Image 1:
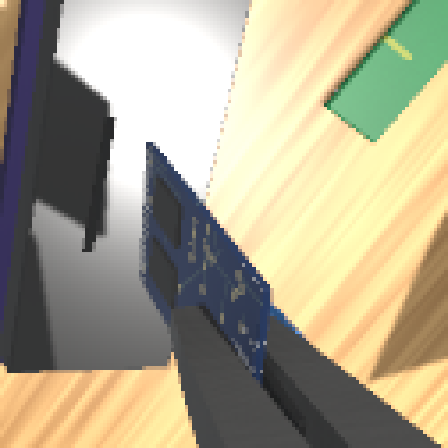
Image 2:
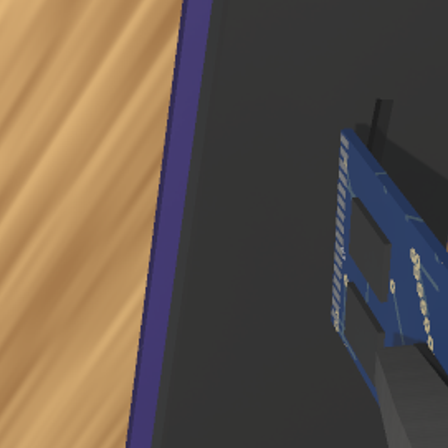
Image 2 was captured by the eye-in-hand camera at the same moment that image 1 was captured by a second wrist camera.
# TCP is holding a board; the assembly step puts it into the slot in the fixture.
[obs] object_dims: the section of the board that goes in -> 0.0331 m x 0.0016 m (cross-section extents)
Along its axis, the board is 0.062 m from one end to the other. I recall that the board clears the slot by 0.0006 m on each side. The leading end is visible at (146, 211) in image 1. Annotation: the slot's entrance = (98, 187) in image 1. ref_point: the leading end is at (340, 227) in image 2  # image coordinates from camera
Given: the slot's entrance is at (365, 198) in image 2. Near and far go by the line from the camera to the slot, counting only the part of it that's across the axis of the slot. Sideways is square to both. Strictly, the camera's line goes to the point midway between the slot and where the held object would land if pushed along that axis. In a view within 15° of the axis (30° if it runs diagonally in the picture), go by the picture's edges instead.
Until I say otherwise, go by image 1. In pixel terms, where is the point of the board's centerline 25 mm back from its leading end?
(183, 266)
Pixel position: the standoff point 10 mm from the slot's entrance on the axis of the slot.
(113, 206)
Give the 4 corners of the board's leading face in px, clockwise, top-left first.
(146, 141), (153, 141), (145, 276), (139, 277)
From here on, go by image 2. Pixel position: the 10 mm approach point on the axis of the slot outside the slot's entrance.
(380, 225)
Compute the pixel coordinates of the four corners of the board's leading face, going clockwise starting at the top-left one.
(340, 128), (351, 127), (340, 319), (330, 320)
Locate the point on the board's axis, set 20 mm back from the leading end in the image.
(381, 290)
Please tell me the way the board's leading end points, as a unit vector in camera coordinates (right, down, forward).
[-0.09, -0.45, 0.89]
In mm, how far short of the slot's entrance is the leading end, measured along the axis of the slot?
12.1 mm
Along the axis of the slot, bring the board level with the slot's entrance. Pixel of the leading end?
(324, 194)
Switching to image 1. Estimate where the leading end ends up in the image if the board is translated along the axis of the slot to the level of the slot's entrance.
(126, 188)
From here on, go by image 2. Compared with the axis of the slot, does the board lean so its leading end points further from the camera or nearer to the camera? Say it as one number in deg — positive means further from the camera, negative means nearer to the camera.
-3
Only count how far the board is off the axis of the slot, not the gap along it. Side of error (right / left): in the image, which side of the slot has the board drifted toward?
Left
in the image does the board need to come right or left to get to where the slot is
right
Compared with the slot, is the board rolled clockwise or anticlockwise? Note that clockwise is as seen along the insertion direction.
Anticlockwise
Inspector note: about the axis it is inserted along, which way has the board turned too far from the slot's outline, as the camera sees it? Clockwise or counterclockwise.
counterclockwise
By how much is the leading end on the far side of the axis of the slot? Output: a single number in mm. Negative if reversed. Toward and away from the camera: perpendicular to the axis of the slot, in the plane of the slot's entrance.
-4.1
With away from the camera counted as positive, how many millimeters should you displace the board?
4.1 mm
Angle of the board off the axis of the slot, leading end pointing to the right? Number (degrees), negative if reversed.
-3
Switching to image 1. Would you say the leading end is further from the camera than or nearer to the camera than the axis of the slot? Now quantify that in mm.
4.9 mm further
